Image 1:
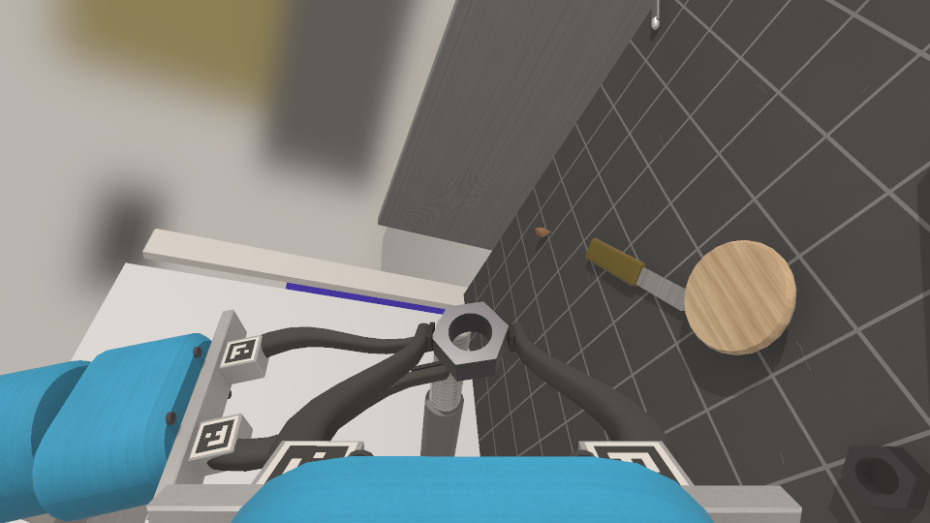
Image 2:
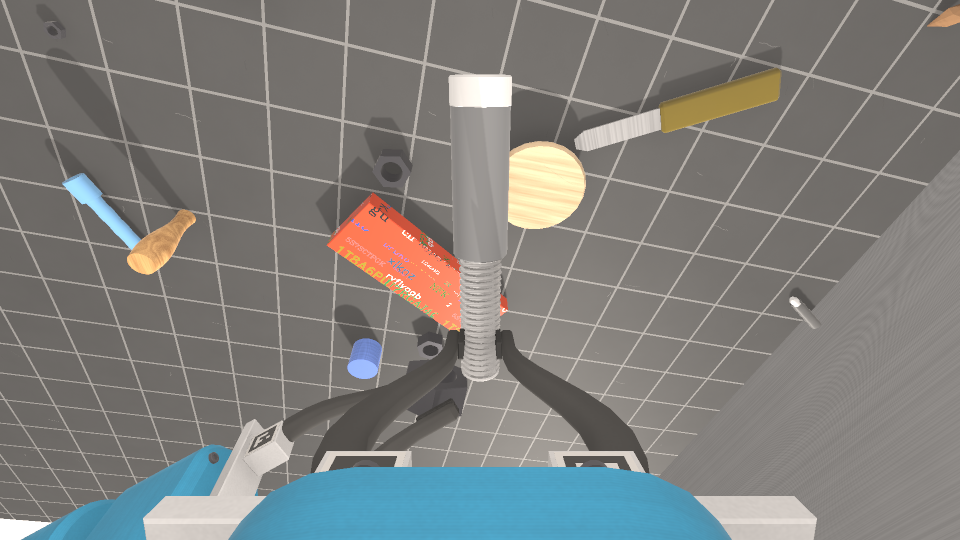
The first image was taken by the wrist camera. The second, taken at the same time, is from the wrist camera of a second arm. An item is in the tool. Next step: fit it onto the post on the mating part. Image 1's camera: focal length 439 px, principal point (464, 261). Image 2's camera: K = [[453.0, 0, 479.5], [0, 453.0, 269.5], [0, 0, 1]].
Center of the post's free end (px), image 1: (454, 325)
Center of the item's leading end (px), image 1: (470, 349)
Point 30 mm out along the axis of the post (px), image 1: (461, 270)
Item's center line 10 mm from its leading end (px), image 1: (470, 336)
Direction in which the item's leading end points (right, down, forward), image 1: [0.03, 0.65, 0.76]
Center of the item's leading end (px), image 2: (437, 373)
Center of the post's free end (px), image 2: (480, 370)
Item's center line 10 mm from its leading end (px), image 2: (433, 394)
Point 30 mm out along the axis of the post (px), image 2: (480, 427)
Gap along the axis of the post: 3.9 mm
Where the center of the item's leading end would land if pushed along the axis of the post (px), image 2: (437, 365)
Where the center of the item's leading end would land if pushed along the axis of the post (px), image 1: (469, 356)
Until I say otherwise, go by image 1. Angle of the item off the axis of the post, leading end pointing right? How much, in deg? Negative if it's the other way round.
+6
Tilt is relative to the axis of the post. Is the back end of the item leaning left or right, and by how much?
Left, 6°
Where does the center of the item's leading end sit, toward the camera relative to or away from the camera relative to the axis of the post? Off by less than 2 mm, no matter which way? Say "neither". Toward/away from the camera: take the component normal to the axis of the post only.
Toward
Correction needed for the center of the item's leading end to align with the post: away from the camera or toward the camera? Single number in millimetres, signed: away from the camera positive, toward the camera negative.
+16.3
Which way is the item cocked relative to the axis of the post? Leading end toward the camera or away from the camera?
Away
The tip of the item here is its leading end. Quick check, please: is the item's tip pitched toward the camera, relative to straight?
No
